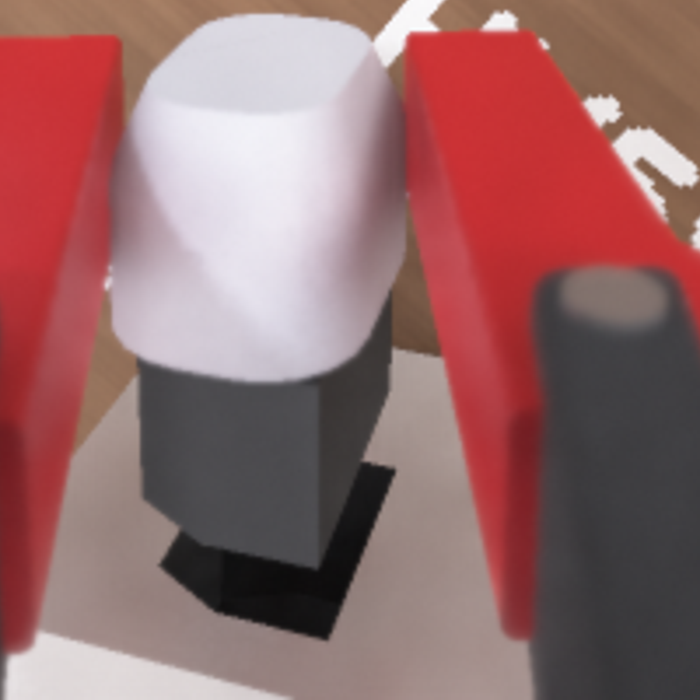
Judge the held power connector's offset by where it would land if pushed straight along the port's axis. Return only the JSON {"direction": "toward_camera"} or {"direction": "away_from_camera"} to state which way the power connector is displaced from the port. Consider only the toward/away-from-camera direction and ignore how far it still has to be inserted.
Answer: {"direction": "toward_camera"}

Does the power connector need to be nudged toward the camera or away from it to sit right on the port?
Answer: Away from it

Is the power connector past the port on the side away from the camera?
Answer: No

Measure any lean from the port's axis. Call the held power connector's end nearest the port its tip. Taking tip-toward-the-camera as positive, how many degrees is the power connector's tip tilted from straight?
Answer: -2 degrees

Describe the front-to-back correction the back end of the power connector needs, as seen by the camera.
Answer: Leaning away from the camera

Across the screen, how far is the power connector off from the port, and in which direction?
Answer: 1.0 mm to the left

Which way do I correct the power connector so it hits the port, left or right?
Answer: right

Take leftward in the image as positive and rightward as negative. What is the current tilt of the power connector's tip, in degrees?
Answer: -2°
